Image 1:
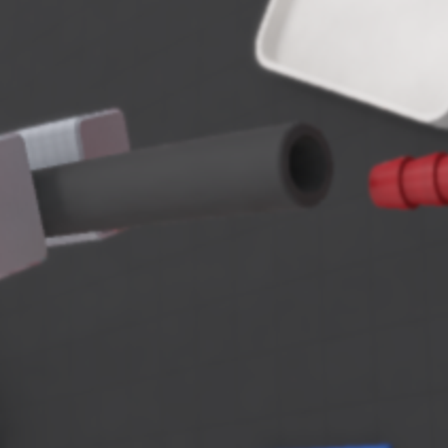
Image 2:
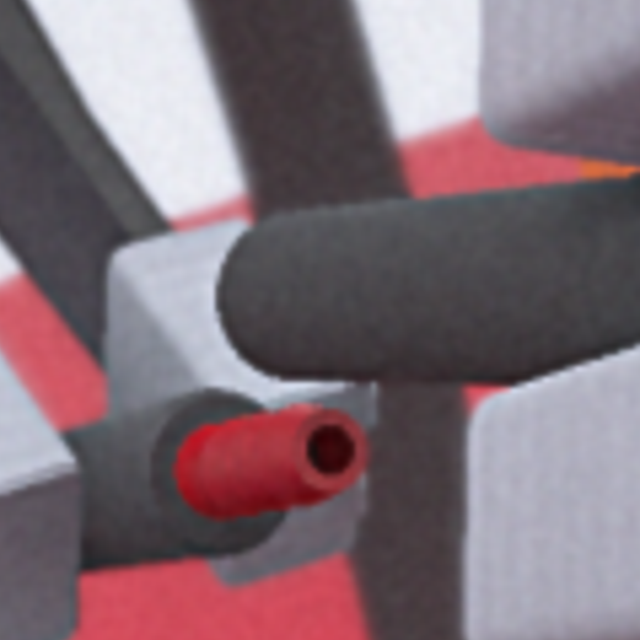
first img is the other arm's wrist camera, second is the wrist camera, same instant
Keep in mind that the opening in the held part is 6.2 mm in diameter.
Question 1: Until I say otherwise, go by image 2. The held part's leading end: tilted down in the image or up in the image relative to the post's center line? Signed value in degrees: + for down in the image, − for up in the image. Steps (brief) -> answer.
Leading end at (293, 297)
30 mm back along its center line: (556, 285)
If it were straight, that would be at (560, 211)
The difference has a component of 70.5 px down in the image
At about 22.92 px/mm, that's 70.5 / 22.92 = 3.1 mm
Its tail end leans asin(3.1 / 30) = 6° that way, so its leading end points up in the image
Final answer: -6
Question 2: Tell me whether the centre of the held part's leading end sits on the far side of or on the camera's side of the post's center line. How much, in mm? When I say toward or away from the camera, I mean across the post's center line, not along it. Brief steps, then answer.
Image 2: leading end at (293, 297), post at (330, 450)
Image 1: leading end at (307, 164), post at (379, 186)
Let g be the gap along the axis, d the offset away from image 2's camera, and s the offset downward in image 2
s ≈ -8.5 mm
In image 2 it looks -0.4 mm out along the axis: 0.4 g + 0.91 d + 0.06 s = -0.4
In image 1 it looks 7.2 mm out along the axis: 0.87 g + 0.1 d - 0.49 s = 7.2
Solving: g = 3.7 mm, d = -1.5 mm
Final answer: Camera's side, 1.5 mm
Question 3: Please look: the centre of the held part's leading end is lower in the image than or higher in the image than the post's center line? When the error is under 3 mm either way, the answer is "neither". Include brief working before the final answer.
Leading end at (293, 297), post at (330, 450)
Gap along the axis ≈ 3.7 mm
Pushed straight on, it lands at (267, 305)
Its miss has a component of 155.8 px up in the image
Scale that way ≈ 18.43 px/mm
Offset = 155.8 / 18.43 = 8.5 mm
Final answer: Higher
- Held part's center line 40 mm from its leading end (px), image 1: (68, 199)
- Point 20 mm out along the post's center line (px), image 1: (233, 204)
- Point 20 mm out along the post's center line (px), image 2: (496, 417)
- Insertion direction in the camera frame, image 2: [-0.46, -0.07, 0.88]
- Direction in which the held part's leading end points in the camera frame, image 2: [-0.46, -0.18, 0.87]
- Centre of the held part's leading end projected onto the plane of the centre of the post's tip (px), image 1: (337, 160)
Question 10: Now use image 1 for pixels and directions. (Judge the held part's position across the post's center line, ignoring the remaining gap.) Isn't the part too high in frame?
Yes
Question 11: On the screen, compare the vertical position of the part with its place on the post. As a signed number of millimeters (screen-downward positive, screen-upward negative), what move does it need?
+3.2 mm
